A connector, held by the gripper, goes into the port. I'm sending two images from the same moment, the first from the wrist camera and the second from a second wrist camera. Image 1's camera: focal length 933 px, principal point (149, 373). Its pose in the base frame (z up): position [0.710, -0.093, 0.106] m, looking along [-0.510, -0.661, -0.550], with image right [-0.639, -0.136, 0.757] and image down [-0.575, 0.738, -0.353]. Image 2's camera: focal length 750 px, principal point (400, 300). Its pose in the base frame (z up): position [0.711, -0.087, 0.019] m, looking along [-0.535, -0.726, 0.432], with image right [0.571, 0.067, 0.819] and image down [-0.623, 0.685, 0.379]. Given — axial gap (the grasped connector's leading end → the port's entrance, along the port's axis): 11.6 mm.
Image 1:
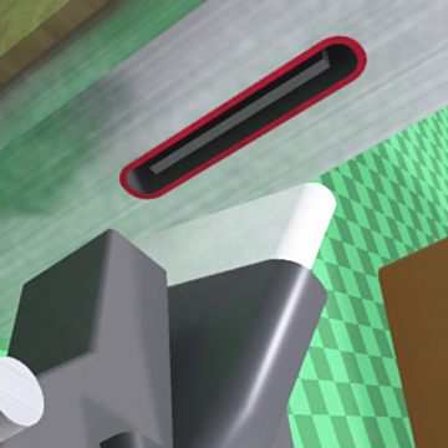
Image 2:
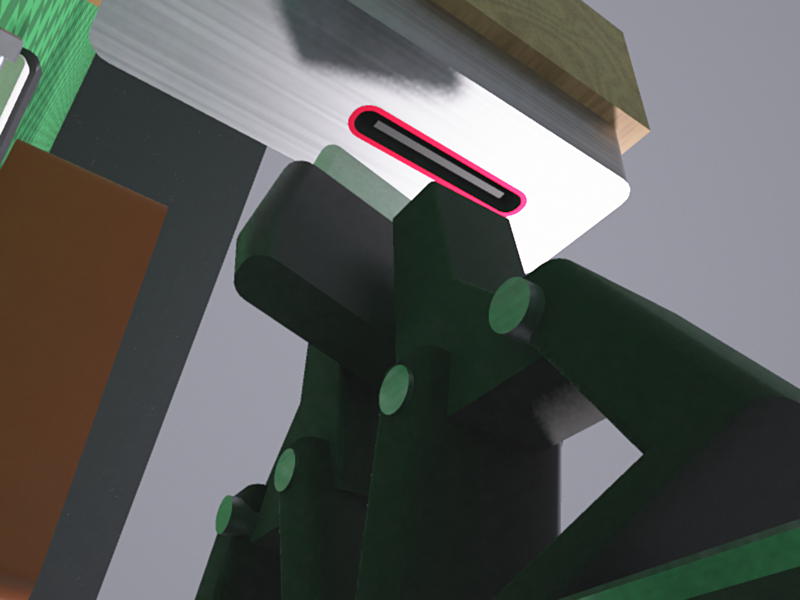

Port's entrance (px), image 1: (234, 125)
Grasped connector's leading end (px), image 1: (215, 228)
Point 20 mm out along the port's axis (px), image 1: (239, 260)
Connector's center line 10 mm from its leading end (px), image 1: (182, 296)
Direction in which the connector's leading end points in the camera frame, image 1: [0.37, -0.77, 0.52]
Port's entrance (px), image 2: (441, 164)
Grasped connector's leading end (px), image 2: (409, 214)
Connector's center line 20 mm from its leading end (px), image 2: (389, 285)
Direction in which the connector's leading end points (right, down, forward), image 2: [0.13, -0.52, 0.85]
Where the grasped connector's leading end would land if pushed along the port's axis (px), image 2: (410, 159)
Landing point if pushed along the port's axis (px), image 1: (214, 154)
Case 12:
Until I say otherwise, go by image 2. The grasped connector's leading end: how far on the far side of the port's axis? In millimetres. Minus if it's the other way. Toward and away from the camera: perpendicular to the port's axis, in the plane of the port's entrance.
-1.0
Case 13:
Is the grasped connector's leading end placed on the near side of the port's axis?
Yes
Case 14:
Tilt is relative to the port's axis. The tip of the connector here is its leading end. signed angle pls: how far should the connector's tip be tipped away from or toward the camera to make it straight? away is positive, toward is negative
-20°
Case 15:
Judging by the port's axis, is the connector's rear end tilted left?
Yes
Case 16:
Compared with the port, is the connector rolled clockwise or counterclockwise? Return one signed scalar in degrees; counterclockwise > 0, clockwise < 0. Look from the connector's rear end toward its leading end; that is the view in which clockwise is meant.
0
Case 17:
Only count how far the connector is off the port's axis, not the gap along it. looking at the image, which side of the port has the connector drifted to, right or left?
left
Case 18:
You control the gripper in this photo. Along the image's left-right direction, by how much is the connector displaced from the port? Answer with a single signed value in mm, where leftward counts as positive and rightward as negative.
+4.7 mm
